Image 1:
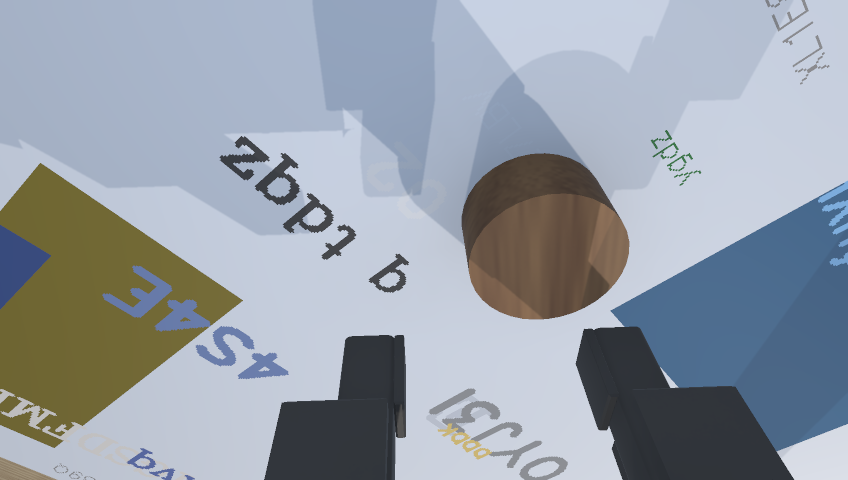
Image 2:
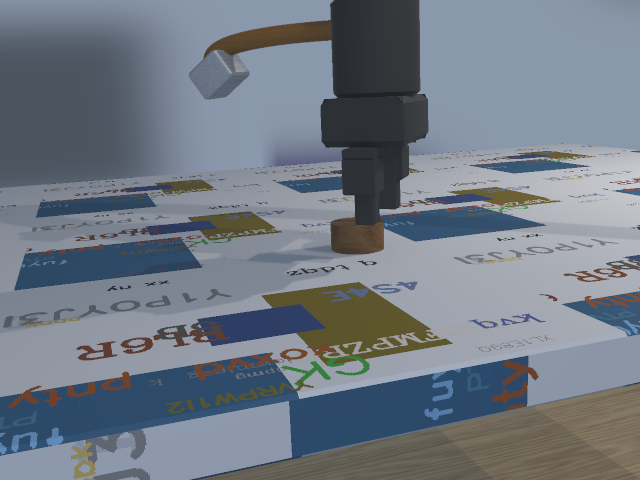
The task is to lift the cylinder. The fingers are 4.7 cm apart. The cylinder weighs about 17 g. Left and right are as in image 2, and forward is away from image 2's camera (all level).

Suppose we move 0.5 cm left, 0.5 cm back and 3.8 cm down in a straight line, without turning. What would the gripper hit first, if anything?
The cylinder
